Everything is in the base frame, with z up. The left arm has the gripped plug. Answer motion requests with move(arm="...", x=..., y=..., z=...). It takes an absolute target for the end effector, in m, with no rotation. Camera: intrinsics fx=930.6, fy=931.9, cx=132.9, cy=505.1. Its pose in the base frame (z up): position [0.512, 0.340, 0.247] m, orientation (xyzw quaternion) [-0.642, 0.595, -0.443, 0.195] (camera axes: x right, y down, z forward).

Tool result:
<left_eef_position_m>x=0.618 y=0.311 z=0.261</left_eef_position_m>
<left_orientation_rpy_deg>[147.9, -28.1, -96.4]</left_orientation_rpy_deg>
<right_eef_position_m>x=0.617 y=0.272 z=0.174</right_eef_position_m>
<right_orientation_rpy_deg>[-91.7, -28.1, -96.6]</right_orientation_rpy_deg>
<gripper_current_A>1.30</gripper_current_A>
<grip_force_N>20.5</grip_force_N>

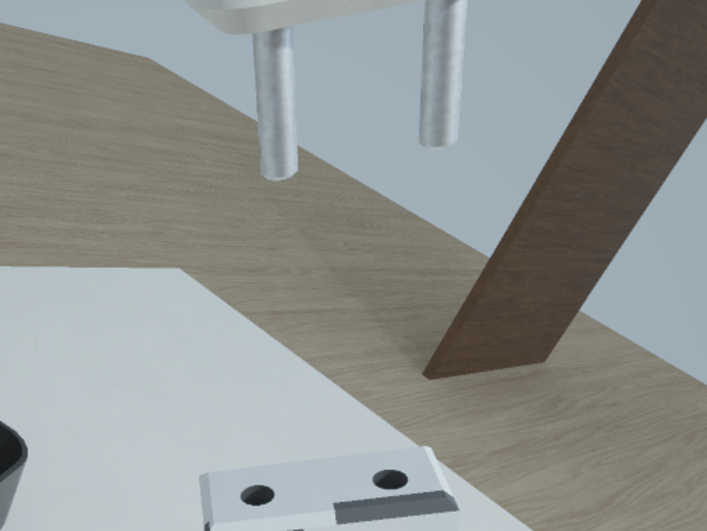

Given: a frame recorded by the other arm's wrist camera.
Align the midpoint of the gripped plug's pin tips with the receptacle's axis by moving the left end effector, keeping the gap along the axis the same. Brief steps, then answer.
Now at x=0.618 y=0.311 z=0.261
Move by x=-0.003 y=0.005 z=-0.003
x: 0.618 - 0.003 = 0.615
y: 0.311 + 0.005 = 0.316
z: 0.261 - 0.003 = 0.258
=> move(arm="left", x=0.615, y=0.316, z=0.258)
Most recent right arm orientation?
[-91.7, -28.1, -96.6]
